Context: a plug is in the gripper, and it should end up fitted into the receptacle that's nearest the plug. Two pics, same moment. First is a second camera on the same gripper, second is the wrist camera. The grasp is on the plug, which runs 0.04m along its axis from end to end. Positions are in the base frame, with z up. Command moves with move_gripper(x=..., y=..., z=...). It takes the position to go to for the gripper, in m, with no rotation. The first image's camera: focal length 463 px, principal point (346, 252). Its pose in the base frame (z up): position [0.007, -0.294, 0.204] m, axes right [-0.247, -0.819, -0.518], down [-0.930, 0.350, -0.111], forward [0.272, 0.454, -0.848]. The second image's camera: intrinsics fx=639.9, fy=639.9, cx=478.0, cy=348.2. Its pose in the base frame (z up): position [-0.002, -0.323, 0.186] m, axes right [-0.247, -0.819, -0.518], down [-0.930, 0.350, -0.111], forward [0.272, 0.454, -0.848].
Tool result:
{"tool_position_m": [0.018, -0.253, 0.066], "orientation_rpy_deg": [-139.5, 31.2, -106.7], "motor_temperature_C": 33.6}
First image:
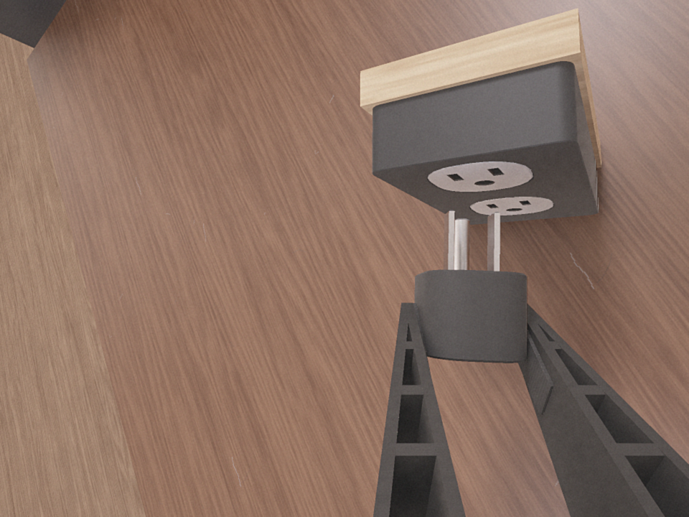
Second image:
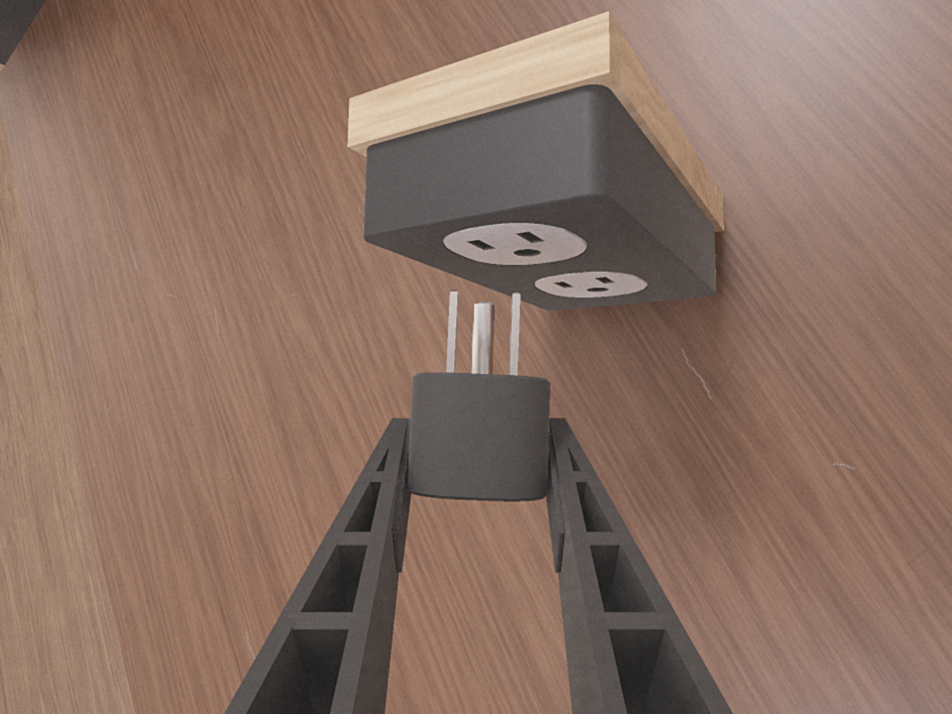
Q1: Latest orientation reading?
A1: [-139.5, 31.2, -106.7]

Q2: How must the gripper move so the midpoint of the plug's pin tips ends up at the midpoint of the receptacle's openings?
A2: move_gripper(x=0.032, y=-0.258, z=0.053)
